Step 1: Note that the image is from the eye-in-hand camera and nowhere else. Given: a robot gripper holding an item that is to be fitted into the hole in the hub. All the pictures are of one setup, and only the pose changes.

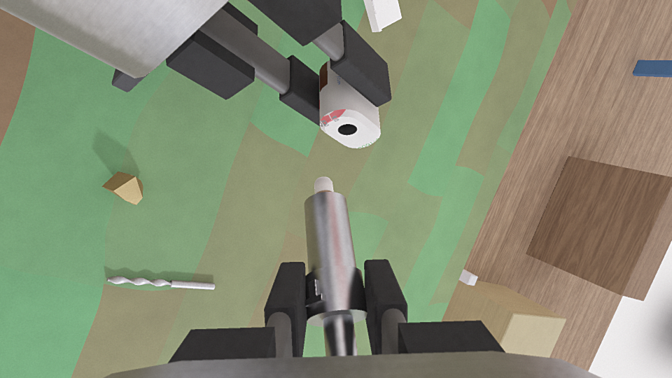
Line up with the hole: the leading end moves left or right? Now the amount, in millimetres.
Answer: Right, 9 mm
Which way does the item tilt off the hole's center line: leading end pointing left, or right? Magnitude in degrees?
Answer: Left, 4.6°

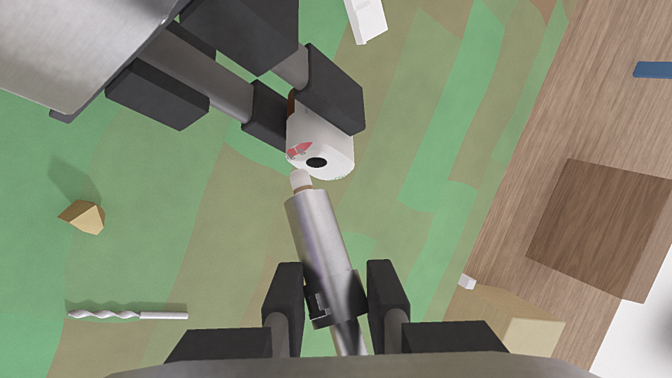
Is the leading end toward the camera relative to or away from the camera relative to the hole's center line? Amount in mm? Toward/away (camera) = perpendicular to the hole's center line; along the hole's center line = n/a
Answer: Toward, 4 mm
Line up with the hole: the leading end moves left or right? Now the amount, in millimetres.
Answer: Right, 6 mm
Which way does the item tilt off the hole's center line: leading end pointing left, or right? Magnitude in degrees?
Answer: Left, 16.3°

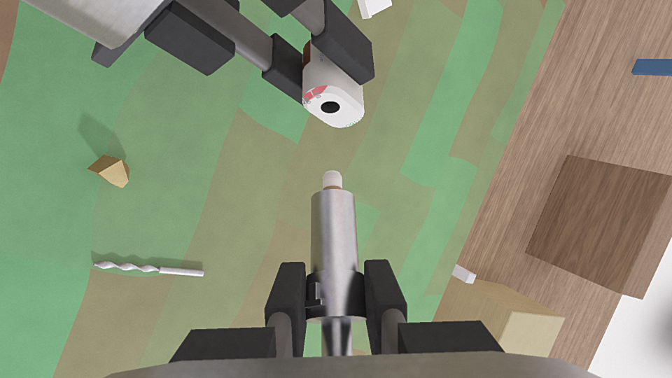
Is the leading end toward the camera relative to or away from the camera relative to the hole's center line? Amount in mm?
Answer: 0 mm
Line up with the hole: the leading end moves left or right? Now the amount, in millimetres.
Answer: 0 mm
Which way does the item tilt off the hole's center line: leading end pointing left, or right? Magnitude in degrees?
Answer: 0.0°

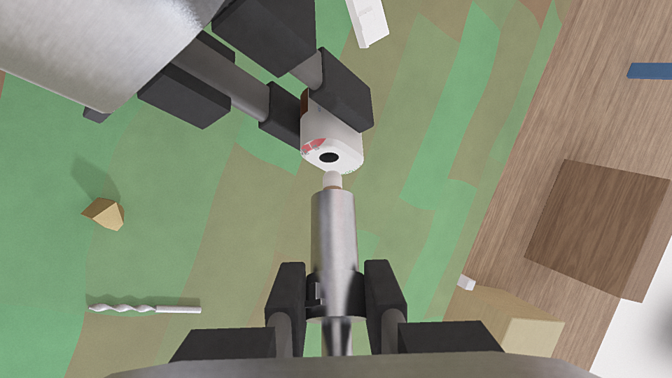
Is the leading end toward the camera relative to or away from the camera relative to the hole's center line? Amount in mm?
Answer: Toward, 5 mm
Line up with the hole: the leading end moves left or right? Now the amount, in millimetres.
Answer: Left, 1 mm
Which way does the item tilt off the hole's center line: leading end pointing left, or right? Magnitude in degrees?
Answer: Right, 0.7°
